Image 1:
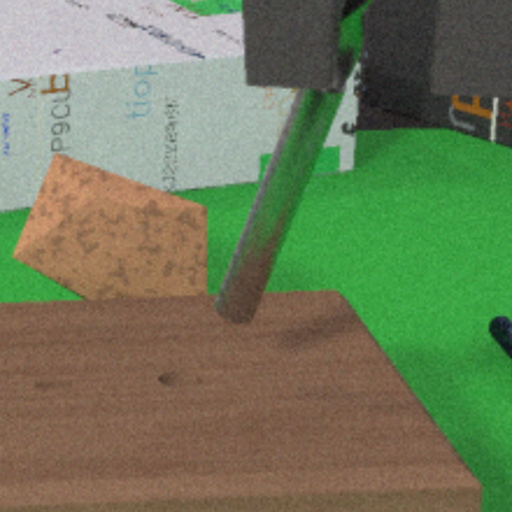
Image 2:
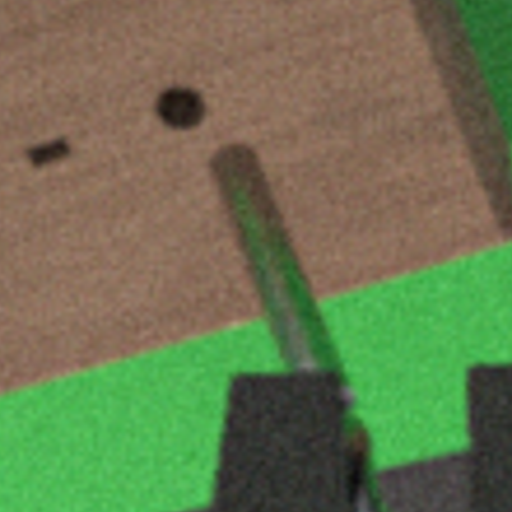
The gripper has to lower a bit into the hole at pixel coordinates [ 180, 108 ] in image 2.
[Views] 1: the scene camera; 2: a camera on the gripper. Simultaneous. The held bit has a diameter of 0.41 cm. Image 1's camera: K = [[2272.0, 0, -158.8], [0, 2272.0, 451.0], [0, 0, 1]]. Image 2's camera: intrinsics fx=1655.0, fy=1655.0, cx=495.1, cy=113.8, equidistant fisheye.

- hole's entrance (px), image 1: [180, 379]
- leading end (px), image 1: [232, 314]
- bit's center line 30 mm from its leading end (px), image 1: [337, 50]
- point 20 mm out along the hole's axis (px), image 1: [188, 188]
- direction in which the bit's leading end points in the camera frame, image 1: [-0.21, 0.75, 0.62]
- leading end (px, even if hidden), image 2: [232, 158]
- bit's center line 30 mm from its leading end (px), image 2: [343, 441]
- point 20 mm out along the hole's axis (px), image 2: [157, 244]
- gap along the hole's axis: 7.6 mm
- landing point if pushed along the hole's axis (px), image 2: [237, 111]
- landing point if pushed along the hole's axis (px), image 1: [229, 385]

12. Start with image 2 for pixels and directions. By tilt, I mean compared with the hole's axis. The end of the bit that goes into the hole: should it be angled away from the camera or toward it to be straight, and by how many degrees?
Away from the camera, 8°

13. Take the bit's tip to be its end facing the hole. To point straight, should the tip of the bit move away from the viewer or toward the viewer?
away

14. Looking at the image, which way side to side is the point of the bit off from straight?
Left

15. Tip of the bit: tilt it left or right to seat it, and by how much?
Right by 19°

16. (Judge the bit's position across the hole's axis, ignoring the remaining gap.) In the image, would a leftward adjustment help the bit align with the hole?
Yes

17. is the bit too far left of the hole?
no
